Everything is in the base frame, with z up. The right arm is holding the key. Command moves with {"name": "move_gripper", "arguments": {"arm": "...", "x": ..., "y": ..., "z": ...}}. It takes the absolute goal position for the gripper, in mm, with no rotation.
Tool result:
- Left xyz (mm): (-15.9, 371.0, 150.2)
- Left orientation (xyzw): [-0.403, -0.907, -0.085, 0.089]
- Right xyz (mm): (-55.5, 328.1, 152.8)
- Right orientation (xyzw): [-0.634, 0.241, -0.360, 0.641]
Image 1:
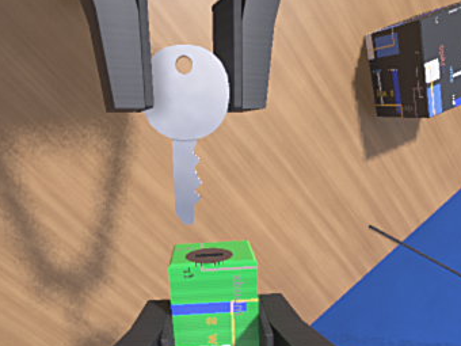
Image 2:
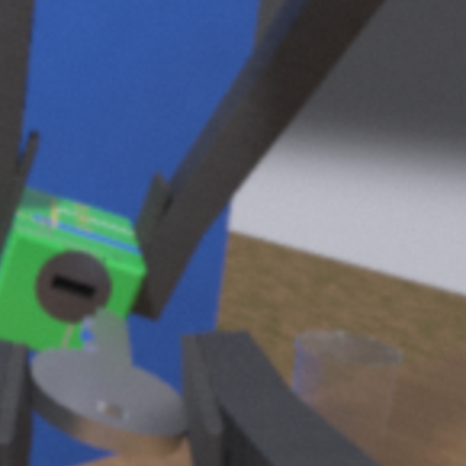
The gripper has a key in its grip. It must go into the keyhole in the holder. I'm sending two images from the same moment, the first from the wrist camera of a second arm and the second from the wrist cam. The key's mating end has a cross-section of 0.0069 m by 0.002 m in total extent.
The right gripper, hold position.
{"name": "move_gripper", "arguments": {"arm": "right", "x": -55.5, "y": 328.1, "z": 152.8}}
